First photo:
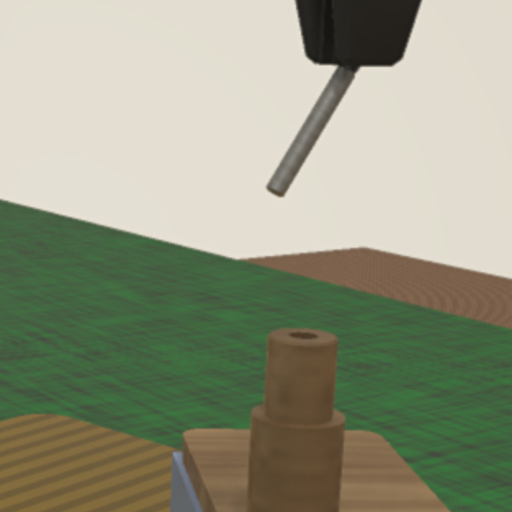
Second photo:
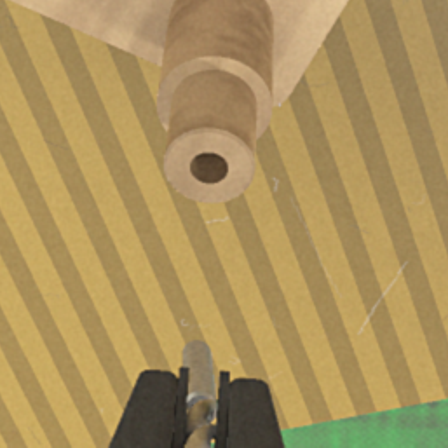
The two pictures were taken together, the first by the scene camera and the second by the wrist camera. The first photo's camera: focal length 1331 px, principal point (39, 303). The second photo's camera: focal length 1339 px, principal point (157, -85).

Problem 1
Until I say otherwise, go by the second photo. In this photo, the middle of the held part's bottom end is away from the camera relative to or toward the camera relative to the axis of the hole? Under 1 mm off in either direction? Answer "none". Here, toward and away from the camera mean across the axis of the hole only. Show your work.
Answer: The second photo: leading end at (196, 354), hole at (209, 168)
The first photo: leading end at (273, 193), hole at (303, 335)
Let g be the gap along the axis, d the offset away from the second photo's camera, and s the offset to the right in the second photo
s ≈ 0.3 mm
In the second photo it looks 20.1 mm out along the axis: 0.6 g + 0.8 d = 20.1
In the first photo it looks 22.1 mm out along the axis: 0.97 g - 0.13 d - 0.18 s = 22.1
Solving: g = 23.8 mm, d = 7.3 mm
Final answer: away
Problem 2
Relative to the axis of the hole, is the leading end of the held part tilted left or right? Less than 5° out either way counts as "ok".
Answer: ok
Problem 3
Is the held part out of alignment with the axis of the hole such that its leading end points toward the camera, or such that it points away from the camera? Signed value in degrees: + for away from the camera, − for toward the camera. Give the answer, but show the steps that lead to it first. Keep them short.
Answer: If it were straight, the held part would be seen about 44° from end-on
It's seen about 12° from end-on
Its tail end leans 44 - 12 = 32° toward the camera, so its leading end points away from the camera
Final answer: +32
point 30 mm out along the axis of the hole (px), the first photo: (314, 152)
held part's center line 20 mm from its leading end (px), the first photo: (338, 84)
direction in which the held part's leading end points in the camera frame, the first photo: [-0.51, 0.86, 0.00]
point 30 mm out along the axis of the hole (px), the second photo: (194, 344)
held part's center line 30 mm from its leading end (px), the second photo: (201, 432)
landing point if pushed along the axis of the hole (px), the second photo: (207, 216)
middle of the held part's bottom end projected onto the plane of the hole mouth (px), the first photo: (265, 339)
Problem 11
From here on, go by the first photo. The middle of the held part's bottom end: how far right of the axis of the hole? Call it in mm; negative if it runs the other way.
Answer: -5.9
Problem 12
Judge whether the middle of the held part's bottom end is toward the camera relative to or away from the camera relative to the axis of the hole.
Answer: toward
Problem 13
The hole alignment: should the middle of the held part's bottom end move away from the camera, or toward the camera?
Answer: away
